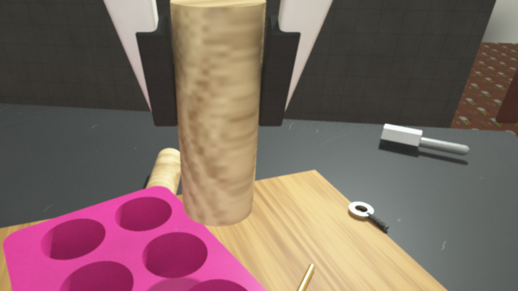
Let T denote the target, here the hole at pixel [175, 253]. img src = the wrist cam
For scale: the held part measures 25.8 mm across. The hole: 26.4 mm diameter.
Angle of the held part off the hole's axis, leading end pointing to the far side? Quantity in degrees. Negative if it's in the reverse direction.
0
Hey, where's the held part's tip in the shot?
(218, 204)
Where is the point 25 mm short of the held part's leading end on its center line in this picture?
(218, 143)
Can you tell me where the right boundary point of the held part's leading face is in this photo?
(252, 202)
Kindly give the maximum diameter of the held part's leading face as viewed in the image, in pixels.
70
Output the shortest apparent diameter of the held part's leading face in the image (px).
41
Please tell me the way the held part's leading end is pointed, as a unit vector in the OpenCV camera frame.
[0.00, 0.85, 0.53]
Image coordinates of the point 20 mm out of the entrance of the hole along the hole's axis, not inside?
(171, 213)
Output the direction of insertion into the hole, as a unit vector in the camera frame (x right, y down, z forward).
[0.00, 0.85, 0.53]
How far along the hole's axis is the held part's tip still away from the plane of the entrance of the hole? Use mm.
24.5 mm
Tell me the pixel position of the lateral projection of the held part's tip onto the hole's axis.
(170, 204)
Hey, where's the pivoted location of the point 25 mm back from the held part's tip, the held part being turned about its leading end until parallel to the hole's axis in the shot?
(218, 143)
